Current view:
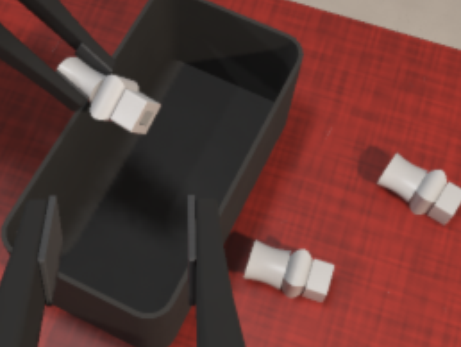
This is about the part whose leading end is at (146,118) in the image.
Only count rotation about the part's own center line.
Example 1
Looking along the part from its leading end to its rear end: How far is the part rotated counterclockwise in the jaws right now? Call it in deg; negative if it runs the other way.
31.4
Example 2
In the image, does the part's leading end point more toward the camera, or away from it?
Toward
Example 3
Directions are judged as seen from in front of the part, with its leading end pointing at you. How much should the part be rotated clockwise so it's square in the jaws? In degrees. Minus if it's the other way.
31.4
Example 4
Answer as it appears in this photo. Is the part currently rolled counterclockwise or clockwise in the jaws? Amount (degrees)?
Counterclockwise, 31.4 degrees
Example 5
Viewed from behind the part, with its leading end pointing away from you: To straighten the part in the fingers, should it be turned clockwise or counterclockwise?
Counterclockwise
